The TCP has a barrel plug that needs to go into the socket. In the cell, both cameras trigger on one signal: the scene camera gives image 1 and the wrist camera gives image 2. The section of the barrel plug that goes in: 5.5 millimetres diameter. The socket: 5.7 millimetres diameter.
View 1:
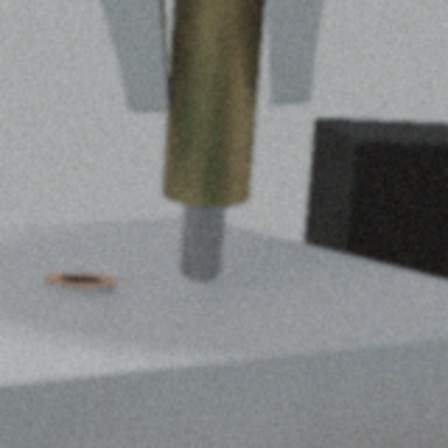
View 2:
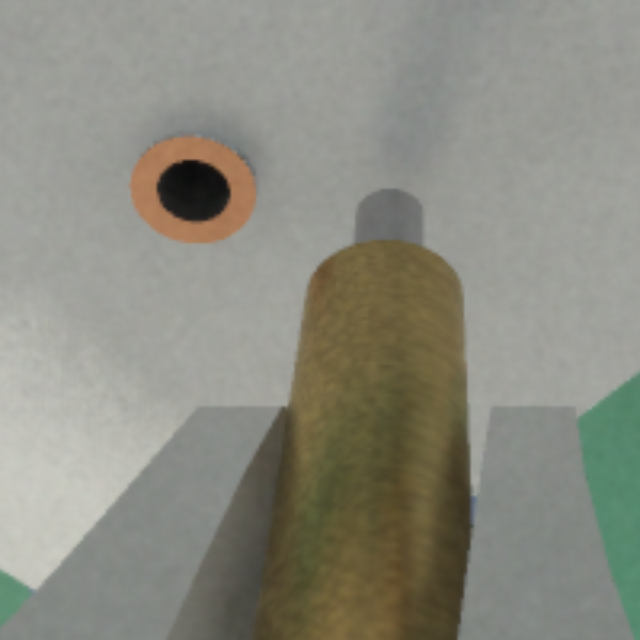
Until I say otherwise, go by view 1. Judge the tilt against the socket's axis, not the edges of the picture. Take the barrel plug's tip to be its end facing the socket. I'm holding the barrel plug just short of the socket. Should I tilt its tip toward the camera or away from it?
Toward the camera.
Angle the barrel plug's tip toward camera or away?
toward
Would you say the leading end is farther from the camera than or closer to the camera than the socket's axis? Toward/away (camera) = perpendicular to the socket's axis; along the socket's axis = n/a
Closer
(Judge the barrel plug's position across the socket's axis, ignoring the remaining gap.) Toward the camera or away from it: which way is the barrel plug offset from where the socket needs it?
Toward
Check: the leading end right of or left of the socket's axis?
Right
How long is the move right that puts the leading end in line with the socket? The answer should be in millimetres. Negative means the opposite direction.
-15.6
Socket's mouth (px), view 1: (80, 279)
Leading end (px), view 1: (199, 277)
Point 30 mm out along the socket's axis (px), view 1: (93, 44)
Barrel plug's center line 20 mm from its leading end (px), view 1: (210, 125)
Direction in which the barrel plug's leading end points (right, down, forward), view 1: [-0.05, 0.88, 0.48]
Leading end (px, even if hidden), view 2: (390, 210)
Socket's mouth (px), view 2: (193, 191)
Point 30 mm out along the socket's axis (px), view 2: (73, 449)
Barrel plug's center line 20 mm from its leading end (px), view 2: (380, 394)
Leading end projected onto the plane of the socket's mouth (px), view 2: (391, 200)
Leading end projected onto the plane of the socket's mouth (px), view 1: (198, 290)
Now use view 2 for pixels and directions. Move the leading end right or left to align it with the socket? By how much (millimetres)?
15.4 mm left
